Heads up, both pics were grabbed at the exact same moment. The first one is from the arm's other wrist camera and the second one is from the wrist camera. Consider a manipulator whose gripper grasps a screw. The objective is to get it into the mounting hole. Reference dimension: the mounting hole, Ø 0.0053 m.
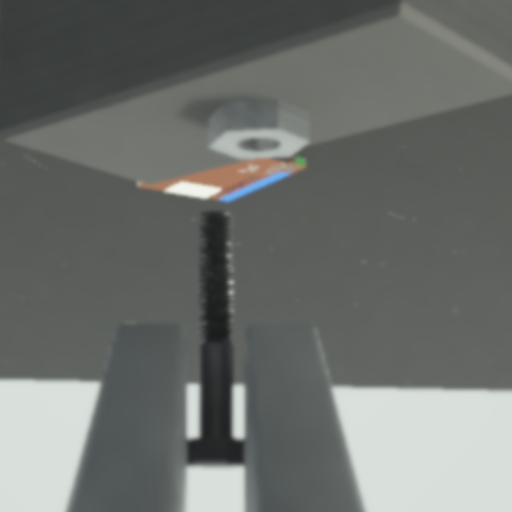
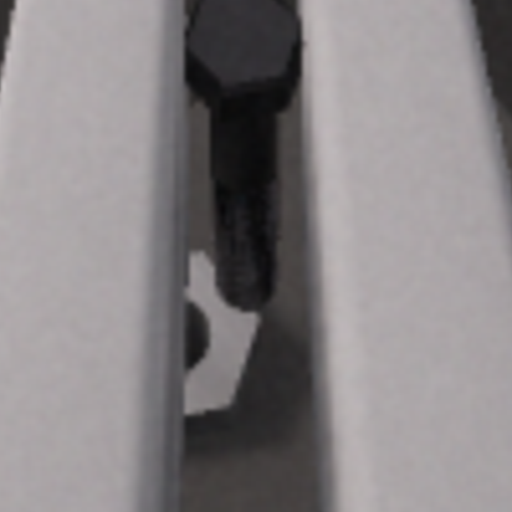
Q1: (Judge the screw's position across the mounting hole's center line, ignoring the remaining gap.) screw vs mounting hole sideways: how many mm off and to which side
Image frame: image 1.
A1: 5.0 mm, left
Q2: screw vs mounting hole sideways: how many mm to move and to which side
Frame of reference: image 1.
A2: 5.0 mm, right
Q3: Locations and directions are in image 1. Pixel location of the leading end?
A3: (216, 214)
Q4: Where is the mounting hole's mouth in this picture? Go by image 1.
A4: (258, 144)
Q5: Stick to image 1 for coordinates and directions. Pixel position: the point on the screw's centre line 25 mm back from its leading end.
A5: (215, 436)
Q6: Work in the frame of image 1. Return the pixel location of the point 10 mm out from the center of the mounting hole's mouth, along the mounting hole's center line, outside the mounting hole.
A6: (259, 228)
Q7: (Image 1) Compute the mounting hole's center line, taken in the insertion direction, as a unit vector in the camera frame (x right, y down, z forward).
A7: [0.00, -0.97, 0.23]
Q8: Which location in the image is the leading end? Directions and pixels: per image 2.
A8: (246, 282)
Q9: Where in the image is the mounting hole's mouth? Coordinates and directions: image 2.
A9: (171, 335)
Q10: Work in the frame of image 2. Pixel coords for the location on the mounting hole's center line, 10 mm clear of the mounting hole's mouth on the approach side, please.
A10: (165, 264)
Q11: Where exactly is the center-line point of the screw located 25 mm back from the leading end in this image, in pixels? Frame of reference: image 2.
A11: (243, 68)
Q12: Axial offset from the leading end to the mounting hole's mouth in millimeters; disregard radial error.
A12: 8.5 mm
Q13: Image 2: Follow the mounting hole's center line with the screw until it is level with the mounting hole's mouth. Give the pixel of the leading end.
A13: (247, 341)
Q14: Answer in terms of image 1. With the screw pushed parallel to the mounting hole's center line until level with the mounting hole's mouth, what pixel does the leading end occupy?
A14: (216, 143)
